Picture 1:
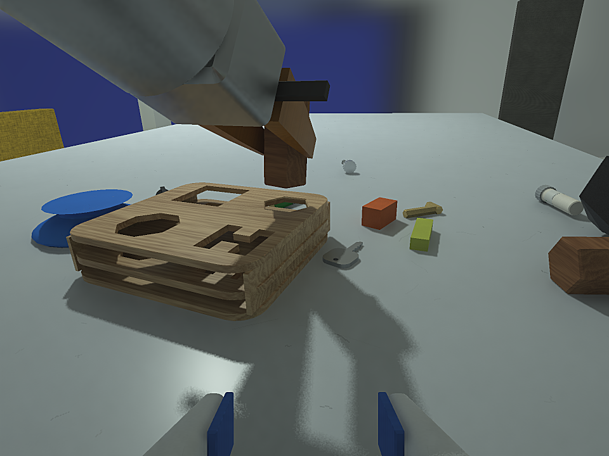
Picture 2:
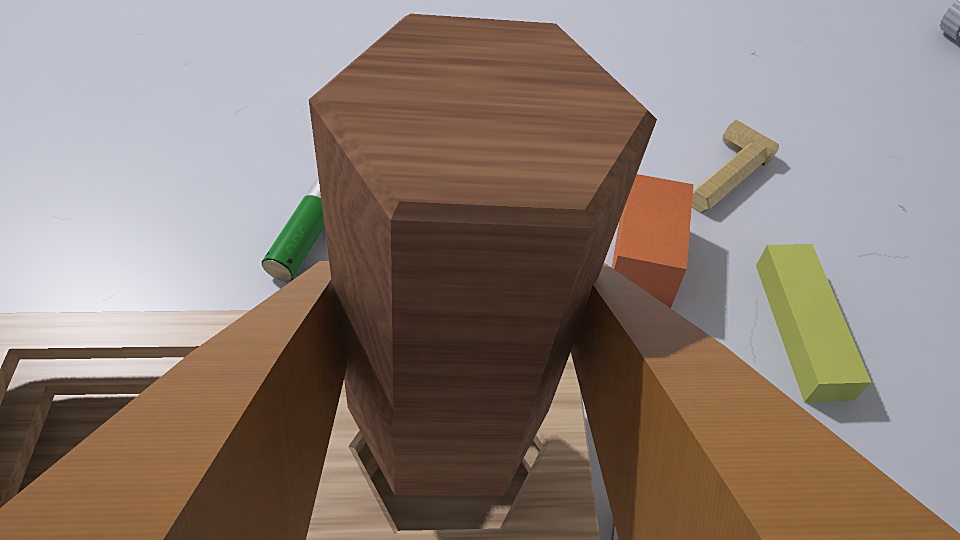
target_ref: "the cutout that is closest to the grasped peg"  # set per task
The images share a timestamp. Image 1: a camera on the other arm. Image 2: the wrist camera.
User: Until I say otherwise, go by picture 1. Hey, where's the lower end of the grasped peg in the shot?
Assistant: (284, 181)
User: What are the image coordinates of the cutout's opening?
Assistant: (286, 203)
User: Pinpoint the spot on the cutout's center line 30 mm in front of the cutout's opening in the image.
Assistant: (284, 167)
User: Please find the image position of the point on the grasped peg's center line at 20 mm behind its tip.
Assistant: (285, 156)
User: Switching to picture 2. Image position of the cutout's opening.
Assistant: (449, 444)
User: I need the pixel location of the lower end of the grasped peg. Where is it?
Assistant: (449, 412)
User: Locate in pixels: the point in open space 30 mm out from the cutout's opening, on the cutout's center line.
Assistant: (446, 373)
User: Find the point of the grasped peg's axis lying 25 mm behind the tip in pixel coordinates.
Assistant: (458, 340)
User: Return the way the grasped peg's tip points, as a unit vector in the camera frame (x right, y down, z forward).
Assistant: [-0.10, 0.61, 0.79]
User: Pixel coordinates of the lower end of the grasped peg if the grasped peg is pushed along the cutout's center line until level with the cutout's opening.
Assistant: (450, 453)
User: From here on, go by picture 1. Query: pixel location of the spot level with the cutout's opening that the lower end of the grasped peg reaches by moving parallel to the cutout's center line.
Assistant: (285, 204)
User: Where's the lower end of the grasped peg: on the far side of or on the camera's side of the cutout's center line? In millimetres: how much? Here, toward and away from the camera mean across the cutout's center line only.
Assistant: 2.0 mm to the camera's side
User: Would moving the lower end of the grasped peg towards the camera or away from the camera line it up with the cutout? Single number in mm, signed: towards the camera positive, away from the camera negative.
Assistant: -2.0
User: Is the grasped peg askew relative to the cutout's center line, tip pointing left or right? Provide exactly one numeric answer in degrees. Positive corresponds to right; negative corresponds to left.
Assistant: -4
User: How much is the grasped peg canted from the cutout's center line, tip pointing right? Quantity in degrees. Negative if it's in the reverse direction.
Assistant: -4
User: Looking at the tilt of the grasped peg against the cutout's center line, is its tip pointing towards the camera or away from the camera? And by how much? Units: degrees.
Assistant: 2° away
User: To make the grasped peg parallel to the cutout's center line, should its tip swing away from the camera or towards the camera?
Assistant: Towards
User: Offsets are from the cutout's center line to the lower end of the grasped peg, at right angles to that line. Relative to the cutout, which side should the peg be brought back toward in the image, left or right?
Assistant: Right
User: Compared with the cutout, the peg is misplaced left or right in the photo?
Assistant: Left
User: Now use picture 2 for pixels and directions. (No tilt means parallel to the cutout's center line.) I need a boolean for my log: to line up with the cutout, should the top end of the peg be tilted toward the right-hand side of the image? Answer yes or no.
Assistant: no
